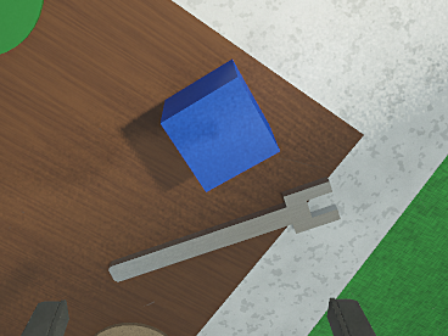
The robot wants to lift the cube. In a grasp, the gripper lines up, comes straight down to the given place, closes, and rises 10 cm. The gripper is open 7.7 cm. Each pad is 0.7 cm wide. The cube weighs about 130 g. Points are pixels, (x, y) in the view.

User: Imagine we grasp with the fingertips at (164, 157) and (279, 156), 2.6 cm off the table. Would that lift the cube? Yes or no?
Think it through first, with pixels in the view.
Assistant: Way in: clear.
The fingers overlap it by 2.7 cm from their tips.
They meet a corner or a slope.
That's too steep for friction to hold.
Answer: No
